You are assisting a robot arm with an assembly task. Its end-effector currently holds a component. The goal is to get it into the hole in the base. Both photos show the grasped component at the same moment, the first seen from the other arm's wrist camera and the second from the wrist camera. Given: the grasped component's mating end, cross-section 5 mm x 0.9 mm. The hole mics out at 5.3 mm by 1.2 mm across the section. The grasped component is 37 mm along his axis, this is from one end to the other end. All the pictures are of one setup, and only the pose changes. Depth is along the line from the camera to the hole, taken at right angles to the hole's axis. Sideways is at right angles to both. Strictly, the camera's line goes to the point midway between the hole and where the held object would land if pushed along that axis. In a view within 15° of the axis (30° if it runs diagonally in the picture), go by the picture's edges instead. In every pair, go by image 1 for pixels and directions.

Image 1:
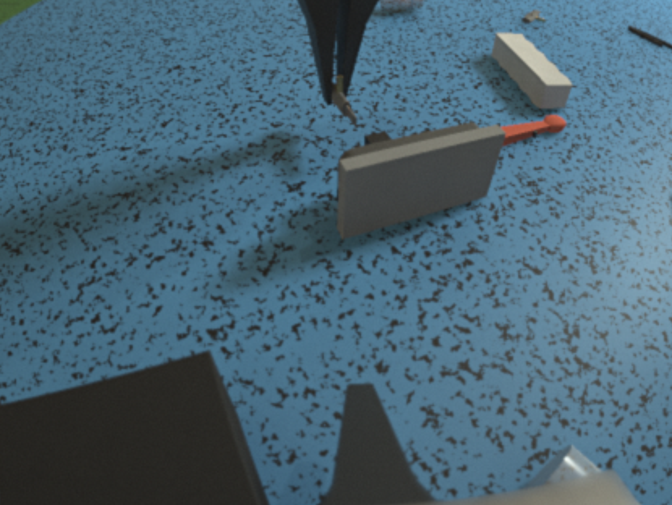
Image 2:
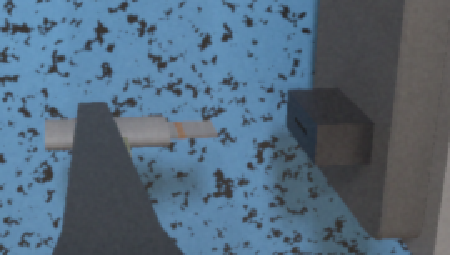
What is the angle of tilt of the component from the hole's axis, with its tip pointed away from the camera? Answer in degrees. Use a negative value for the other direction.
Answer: 0
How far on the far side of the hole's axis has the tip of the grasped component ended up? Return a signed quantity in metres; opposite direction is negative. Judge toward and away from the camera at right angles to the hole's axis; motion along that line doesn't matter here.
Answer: 0.000
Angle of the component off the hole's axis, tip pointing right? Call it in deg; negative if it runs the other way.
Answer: 0
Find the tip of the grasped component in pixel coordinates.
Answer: (355, 121)

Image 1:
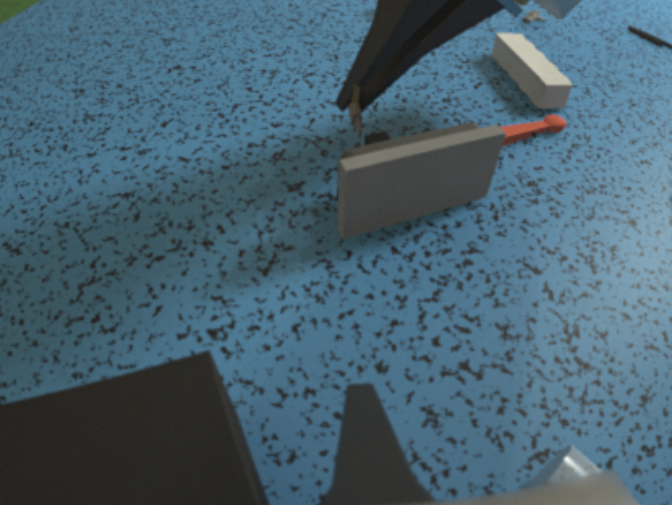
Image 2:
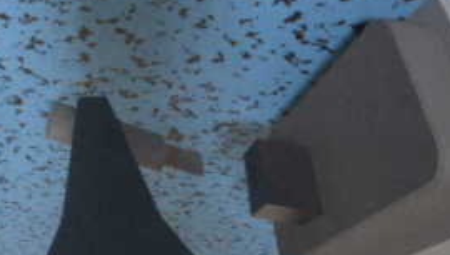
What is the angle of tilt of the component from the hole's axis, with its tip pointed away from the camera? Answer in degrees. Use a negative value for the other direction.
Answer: -9
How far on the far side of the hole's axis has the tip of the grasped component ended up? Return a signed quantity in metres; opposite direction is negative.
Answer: 0.000
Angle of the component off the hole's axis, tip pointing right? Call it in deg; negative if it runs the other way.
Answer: -13
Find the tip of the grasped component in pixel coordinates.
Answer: (360, 134)

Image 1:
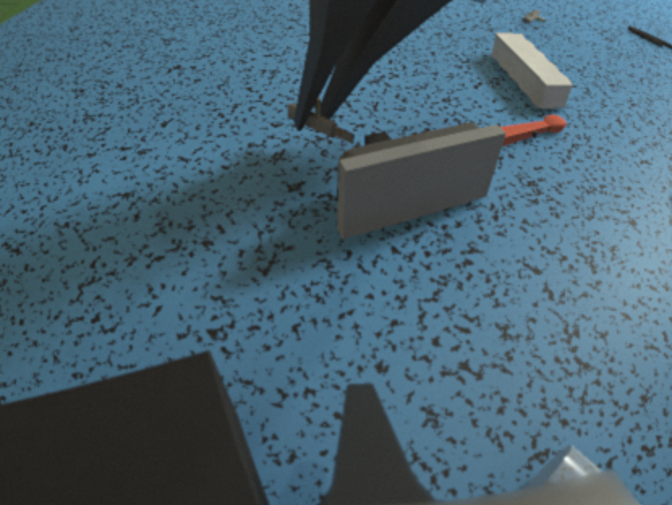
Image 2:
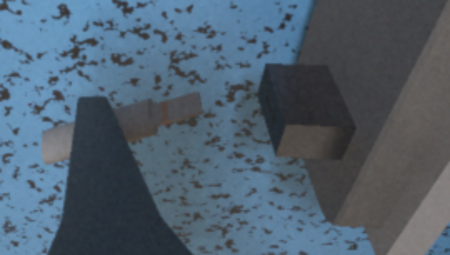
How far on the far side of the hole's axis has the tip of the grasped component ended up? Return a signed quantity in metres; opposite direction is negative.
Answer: 0.001
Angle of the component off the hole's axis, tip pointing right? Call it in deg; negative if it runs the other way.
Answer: 26
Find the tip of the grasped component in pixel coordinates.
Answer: (353, 139)

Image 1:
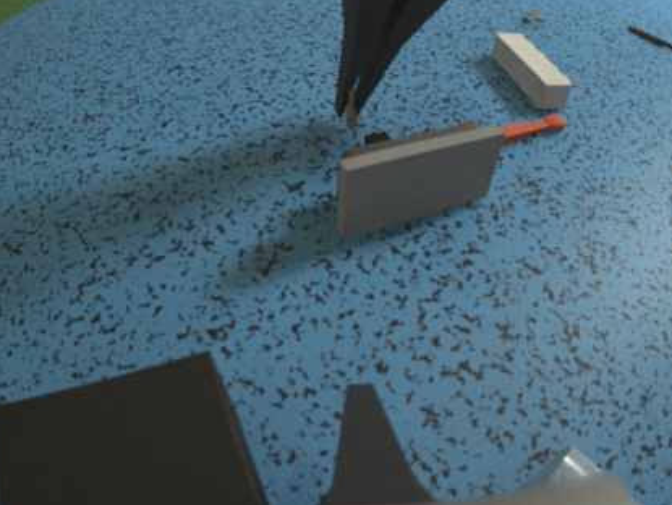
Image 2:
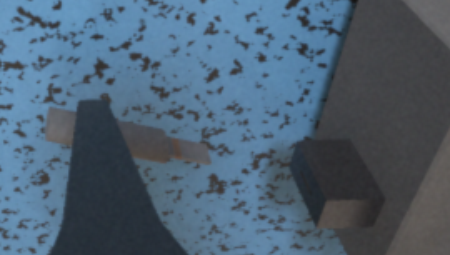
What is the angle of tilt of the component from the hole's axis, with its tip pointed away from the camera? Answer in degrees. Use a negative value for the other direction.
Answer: -11
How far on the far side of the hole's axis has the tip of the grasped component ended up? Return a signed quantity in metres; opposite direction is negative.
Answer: 0.006
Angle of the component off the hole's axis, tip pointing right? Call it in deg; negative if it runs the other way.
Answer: -12
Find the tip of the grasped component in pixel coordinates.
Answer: (355, 135)

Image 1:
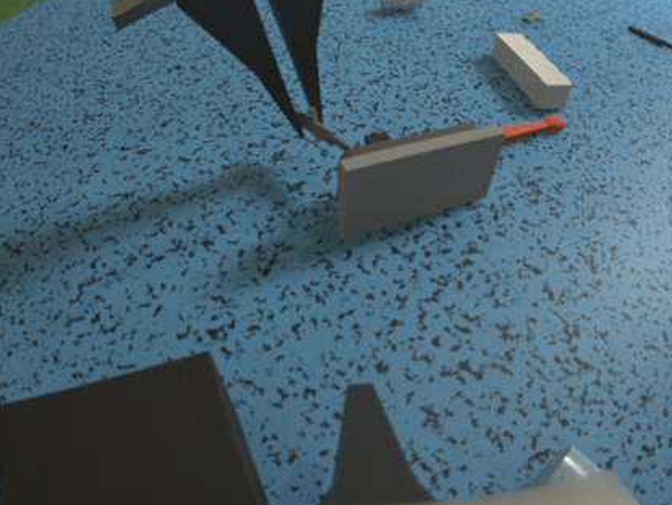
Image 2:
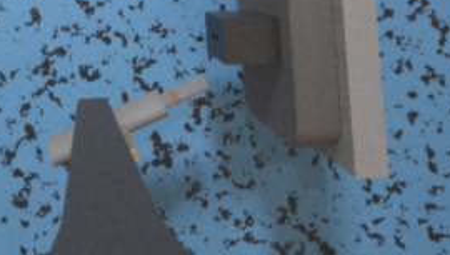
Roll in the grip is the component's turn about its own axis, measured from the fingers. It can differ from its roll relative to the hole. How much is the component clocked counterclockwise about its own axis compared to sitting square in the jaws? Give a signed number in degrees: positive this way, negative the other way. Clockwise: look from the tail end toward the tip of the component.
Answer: 4
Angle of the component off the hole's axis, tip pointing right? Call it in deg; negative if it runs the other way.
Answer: 19
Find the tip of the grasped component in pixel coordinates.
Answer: (349, 149)

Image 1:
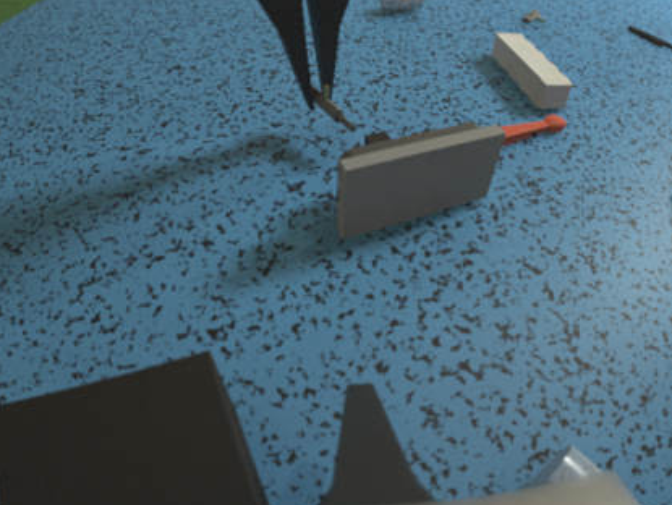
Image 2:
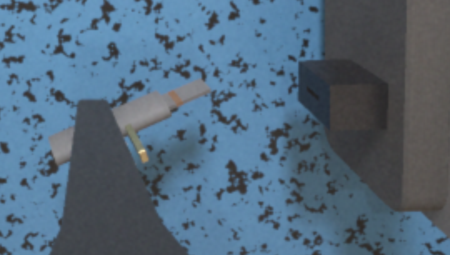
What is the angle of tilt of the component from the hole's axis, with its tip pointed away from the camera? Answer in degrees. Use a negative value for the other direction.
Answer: 17
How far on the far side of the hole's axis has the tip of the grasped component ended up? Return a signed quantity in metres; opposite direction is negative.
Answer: 0.005
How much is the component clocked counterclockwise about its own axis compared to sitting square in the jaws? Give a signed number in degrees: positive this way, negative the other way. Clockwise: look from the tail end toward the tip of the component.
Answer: 2
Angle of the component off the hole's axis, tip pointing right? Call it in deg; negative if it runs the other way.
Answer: 10
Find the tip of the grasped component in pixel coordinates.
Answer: (353, 129)
